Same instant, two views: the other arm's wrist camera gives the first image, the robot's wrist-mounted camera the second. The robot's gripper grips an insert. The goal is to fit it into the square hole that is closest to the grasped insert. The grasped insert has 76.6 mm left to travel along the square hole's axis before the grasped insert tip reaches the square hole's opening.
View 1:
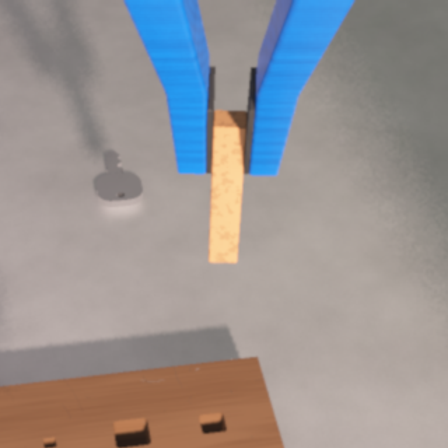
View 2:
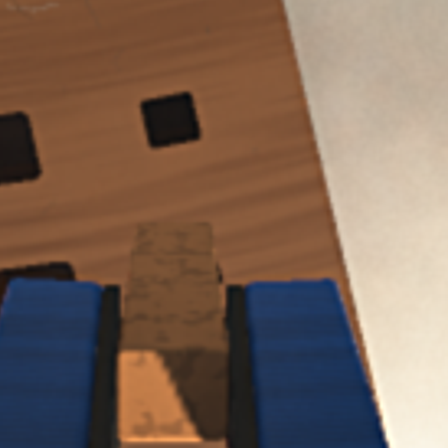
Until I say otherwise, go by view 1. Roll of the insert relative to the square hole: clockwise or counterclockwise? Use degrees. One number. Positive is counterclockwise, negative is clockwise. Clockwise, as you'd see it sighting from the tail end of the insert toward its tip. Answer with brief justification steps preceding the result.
Across its tip, its midline runs from (208, 253) to (237, 254)
Matched to the square hole, that would run from (209, 255) to (236, 252)
So it's rolled about 12° clockwise
=> -12
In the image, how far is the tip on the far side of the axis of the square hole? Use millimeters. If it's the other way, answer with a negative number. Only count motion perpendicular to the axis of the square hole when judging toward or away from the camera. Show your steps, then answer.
Tip at (223, 254), square hole at (212, 423)
Gap along the axis ≈ 76.6 mm
Pushed straight in, it lands at (213, 427)
Its miss has a component of 4.2 px toward the camera
Scale that way ≈ 2.1 px/mm
Offset = 4.2 / 2.1 = 2.0 mm
=> -2.0
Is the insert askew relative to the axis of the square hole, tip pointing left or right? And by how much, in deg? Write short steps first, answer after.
Tip at (223, 254)
30 mm back along its center line: (228, 156)
If it were straight, that would be at (228, 157)
The difference has a component of 0.3 px left
At about 3.93 px/mm, that's 0.3 / 3.93 = 0.1 mm
Its tail end leans asin(0.1 / 30) = 0° that way
=> 0 deg
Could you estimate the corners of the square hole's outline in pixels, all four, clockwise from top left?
(198, 415), (222, 412), (227, 431), (202, 434)
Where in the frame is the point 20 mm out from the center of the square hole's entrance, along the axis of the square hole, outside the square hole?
(214, 385)
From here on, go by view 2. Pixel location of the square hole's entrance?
(170, 120)
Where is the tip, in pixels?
(173, 256)
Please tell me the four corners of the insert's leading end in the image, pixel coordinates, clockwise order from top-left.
(134, 222), (212, 222), (211, 290), (134, 290)
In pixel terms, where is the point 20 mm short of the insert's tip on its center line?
(173, 314)
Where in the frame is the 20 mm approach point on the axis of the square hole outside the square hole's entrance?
(170, 142)
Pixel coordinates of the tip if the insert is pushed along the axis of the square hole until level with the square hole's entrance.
(172, 131)
